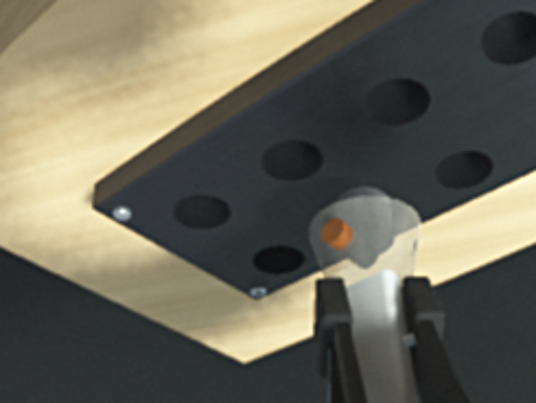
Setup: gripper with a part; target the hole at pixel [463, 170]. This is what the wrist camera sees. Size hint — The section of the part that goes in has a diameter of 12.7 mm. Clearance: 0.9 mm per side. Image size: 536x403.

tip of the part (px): (362, 203)
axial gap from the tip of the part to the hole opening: 9 mm
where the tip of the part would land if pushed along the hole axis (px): (358, 172)
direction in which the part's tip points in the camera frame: [0.01, -0.85, 0.53]
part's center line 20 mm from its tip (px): (369, 278)
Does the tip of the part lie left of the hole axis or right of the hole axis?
left
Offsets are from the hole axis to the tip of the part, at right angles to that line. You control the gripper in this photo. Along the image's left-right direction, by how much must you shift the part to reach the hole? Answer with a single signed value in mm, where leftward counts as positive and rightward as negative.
-25 mm
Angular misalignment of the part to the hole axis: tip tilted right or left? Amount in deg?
1° right
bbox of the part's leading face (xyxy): [336, 187, 388, 219]
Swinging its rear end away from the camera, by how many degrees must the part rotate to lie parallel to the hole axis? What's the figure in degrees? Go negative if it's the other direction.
+1
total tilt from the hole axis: 1°
